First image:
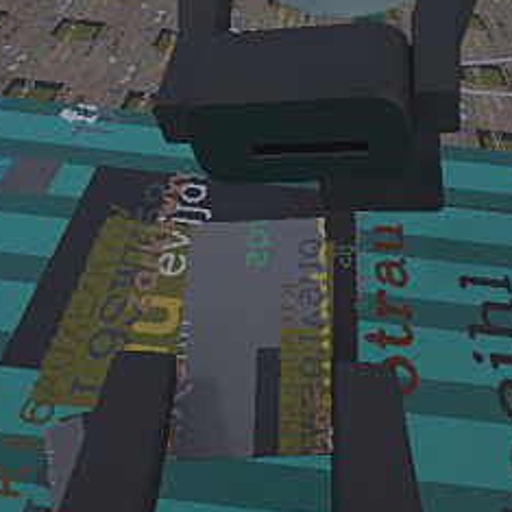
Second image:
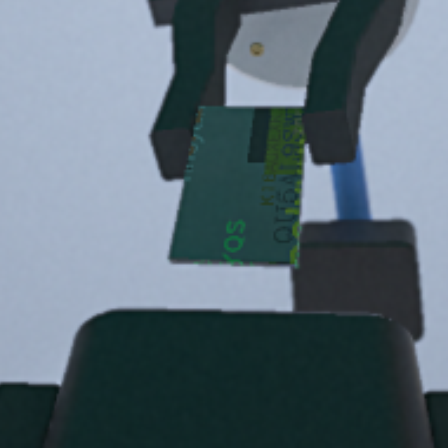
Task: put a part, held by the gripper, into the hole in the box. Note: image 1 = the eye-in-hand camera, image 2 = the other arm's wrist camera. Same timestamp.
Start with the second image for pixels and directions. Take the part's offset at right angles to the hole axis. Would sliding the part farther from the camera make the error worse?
Yes
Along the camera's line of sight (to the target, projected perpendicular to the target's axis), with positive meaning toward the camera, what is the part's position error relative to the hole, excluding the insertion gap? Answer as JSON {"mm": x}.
{"mm": -6.4}
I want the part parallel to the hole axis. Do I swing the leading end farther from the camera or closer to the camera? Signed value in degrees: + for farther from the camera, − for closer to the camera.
-18
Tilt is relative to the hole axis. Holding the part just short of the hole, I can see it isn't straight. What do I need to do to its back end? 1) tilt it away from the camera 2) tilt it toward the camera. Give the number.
1
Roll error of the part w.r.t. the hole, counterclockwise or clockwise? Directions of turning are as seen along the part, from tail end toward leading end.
clockwise
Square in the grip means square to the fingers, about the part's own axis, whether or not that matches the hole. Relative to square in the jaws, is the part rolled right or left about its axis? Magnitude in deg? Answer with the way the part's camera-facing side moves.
right, 7°
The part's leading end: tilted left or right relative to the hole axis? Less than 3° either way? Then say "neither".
left
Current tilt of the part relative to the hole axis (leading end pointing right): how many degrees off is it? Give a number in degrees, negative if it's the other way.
-5
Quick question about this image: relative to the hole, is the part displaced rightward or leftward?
It's displaced leftward.
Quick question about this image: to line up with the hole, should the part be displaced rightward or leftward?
It should be displaced rightward.
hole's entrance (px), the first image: [309, 149]
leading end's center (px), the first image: [258, 222]
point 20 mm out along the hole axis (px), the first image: [295, 238]
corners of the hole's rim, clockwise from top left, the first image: [251, 146], [366, 142], [368, 152], [254, 156]
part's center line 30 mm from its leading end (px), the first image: [251, 439]
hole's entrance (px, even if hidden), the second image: [259, 358]
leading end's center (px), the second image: [231, 263]
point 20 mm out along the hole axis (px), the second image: [262, 244]
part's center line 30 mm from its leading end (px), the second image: [252, 116]
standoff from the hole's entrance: 21.1 mm
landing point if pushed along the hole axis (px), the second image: [223, 385]
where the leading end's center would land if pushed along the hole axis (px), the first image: [278, 129]
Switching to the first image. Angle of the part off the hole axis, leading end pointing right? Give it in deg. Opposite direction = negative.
-10
